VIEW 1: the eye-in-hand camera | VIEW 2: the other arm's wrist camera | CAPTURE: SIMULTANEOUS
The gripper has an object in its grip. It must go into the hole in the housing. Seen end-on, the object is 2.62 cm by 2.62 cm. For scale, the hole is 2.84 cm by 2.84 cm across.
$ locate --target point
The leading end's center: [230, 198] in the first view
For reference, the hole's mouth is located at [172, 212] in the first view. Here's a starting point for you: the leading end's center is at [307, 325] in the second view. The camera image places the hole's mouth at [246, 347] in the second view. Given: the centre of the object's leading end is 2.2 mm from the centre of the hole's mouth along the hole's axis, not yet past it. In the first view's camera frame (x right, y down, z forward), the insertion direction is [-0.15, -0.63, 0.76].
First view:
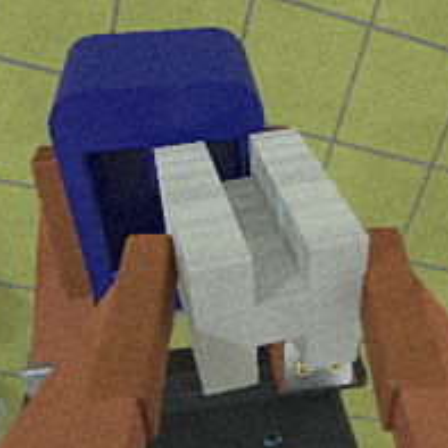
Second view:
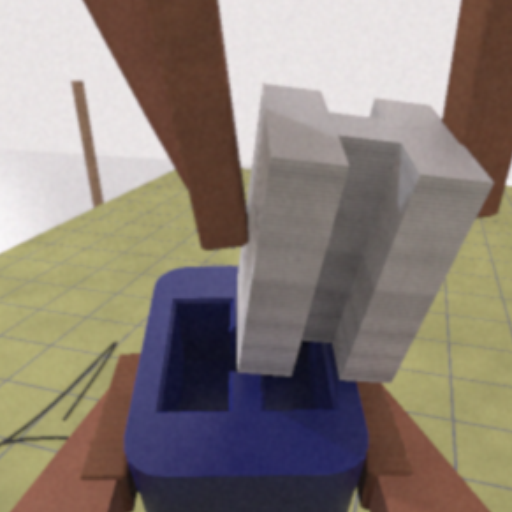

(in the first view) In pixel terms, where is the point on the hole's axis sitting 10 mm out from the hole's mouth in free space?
[174, 242]

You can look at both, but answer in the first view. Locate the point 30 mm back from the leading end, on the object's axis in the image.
[273, 300]

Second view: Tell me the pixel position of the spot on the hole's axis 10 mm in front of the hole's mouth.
[245, 304]

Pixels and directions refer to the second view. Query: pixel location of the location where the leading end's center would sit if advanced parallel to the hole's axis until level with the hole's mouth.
[306, 334]

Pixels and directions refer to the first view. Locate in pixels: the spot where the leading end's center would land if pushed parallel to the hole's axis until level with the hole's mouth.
[229, 192]

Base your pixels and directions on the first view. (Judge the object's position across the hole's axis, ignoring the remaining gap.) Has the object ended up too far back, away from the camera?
No

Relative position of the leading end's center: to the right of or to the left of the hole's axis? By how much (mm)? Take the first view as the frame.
right, 11 mm

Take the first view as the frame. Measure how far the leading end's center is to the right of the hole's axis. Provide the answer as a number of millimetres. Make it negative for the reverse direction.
11

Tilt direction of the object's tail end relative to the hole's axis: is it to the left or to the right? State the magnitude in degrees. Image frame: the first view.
right, 7°

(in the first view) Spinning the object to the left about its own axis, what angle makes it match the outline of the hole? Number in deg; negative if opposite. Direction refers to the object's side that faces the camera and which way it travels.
0
